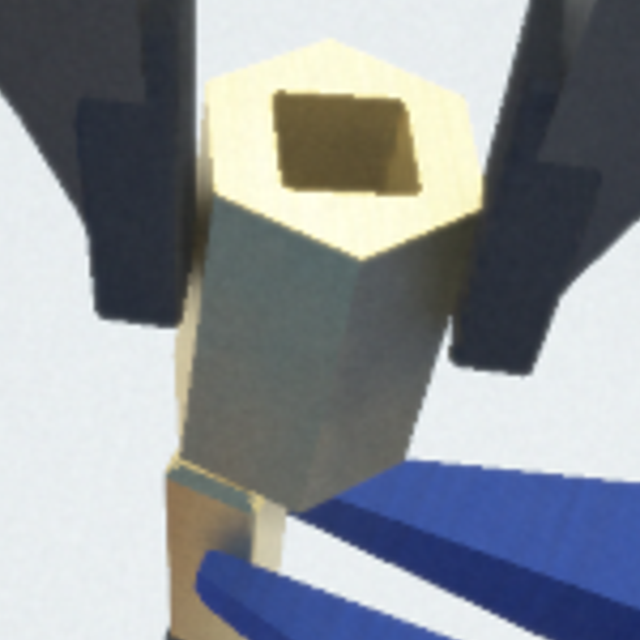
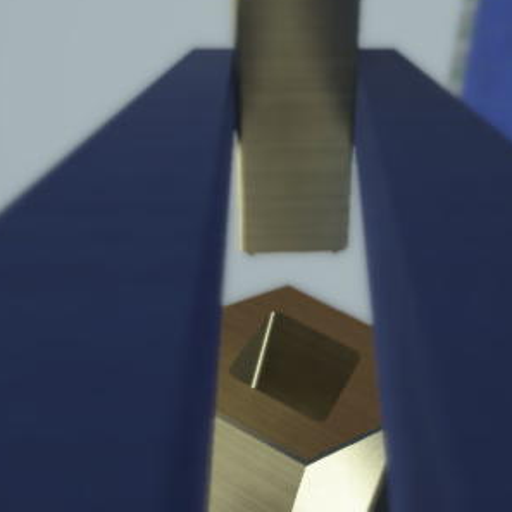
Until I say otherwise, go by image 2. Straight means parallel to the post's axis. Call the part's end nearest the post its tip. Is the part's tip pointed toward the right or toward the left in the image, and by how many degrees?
Toward the right, 11.0°
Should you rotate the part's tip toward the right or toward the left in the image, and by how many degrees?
Toward the left, 11.0°
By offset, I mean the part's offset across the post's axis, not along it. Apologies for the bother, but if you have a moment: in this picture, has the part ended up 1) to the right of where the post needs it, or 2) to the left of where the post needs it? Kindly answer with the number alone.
1
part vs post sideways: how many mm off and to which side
0.6 mm, right
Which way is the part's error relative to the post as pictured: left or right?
Right
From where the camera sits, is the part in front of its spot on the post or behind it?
in front
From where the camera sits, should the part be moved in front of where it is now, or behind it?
behind
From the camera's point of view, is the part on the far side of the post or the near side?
The near side
